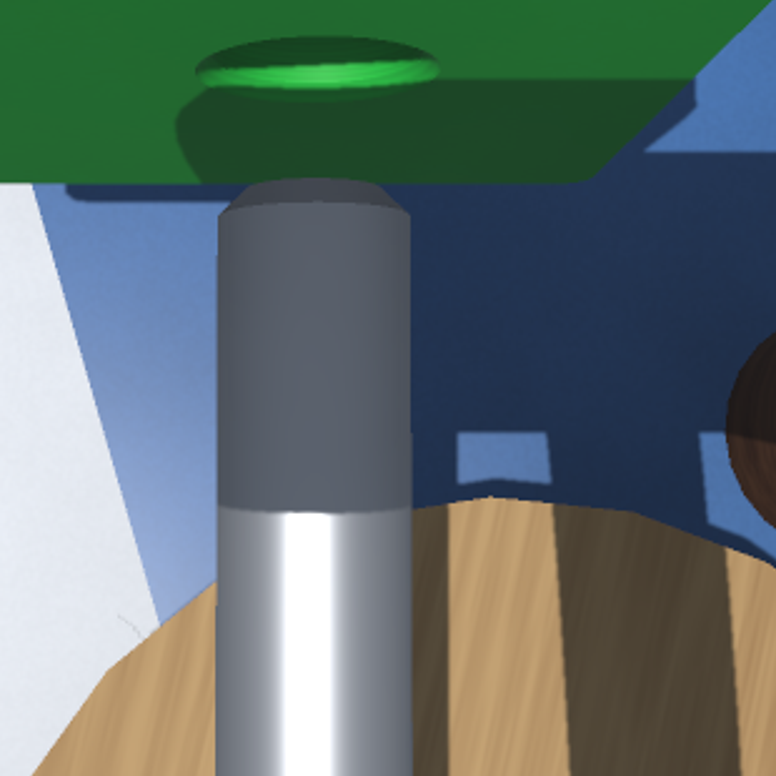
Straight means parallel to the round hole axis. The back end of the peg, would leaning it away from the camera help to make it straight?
No
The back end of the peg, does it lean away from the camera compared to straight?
Yes
